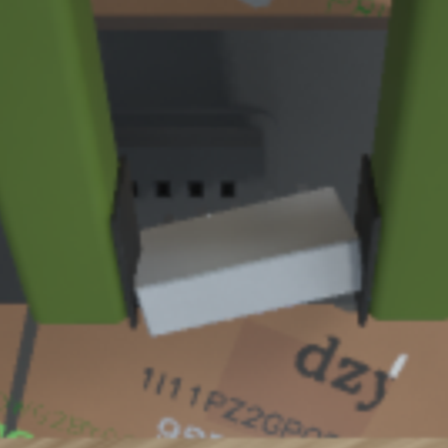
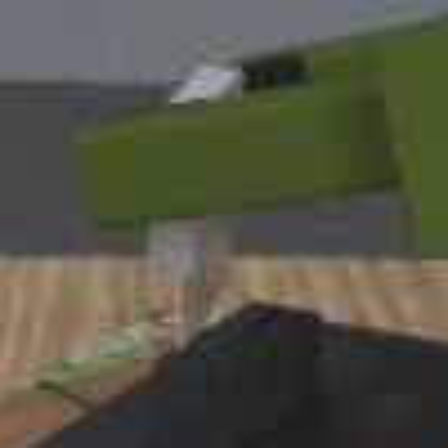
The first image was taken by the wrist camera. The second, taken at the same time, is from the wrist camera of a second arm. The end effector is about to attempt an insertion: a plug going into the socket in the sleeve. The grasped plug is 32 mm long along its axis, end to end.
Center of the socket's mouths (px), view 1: (162, 189)
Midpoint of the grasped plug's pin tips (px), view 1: (235, 204)
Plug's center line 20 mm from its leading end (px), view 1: (244, 252)
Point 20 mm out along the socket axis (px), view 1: (145, 233)
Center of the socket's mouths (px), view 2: (241, 336)
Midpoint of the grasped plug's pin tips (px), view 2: (203, 315)
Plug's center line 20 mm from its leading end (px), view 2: (198, 181)
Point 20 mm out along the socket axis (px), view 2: (243, 204)
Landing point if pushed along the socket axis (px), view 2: (203, 359)
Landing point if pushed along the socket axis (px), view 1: (237, 191)
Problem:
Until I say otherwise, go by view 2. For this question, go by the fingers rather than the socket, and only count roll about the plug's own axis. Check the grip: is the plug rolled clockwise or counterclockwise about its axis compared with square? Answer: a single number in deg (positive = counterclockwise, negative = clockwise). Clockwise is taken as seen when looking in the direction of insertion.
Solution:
11
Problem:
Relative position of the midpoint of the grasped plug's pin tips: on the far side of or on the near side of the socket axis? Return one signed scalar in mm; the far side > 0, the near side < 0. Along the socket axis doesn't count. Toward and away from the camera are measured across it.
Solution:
-10
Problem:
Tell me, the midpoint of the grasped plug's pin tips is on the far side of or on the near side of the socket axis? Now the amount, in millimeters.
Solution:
10 mm to the near side
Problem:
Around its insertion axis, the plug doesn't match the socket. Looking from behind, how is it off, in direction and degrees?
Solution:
Counter-clockwise by 11°
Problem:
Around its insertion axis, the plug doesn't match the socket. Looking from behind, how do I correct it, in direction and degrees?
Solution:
Clockwise by 11°
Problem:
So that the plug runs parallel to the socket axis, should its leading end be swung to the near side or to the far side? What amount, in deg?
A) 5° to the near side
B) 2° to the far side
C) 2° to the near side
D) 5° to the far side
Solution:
A
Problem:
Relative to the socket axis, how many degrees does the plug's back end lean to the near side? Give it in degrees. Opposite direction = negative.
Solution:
5
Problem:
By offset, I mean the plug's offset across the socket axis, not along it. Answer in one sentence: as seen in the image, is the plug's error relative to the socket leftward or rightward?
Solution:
Its error is leftward.
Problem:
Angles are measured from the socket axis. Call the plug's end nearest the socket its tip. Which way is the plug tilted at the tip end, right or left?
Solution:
Right
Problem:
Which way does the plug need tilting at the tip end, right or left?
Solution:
Left
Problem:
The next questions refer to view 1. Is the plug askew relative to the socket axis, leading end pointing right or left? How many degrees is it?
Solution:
5° left
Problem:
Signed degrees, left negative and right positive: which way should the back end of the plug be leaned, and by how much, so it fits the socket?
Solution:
-5°
